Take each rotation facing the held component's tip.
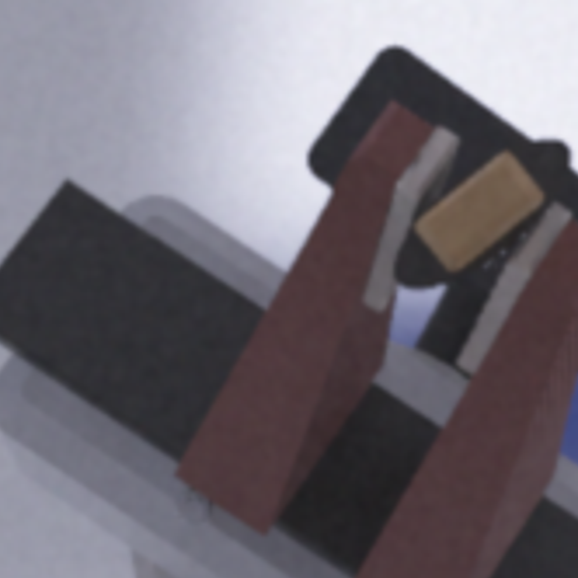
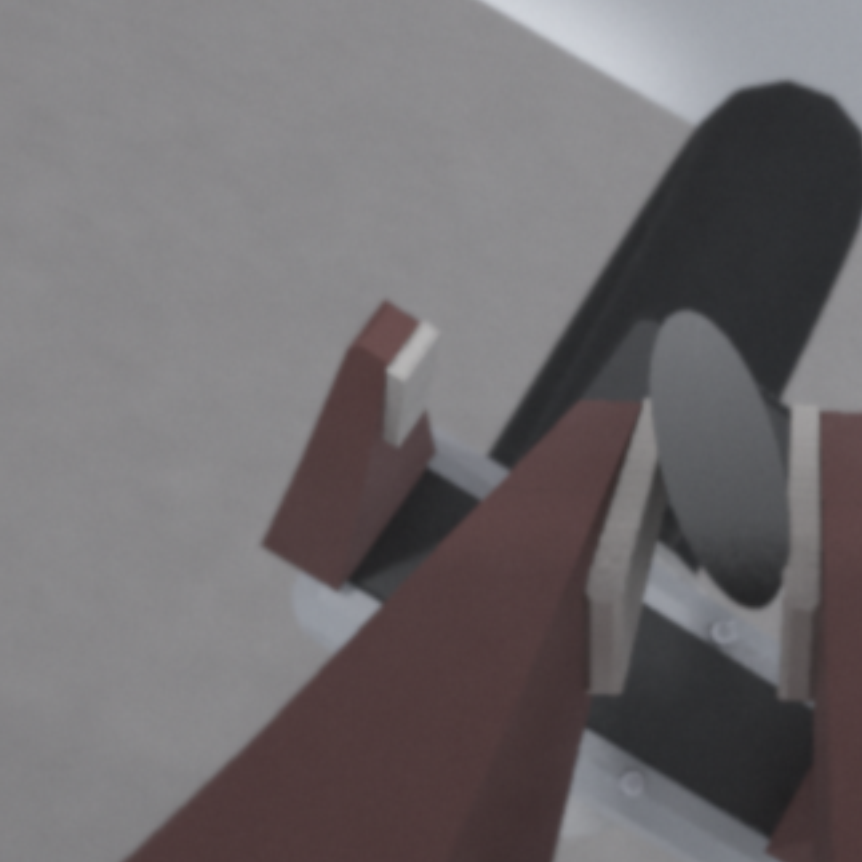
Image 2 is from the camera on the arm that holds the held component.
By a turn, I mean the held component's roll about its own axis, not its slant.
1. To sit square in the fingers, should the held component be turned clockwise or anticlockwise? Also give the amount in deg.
18° anticlockwise
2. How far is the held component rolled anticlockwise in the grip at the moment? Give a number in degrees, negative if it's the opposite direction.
-18
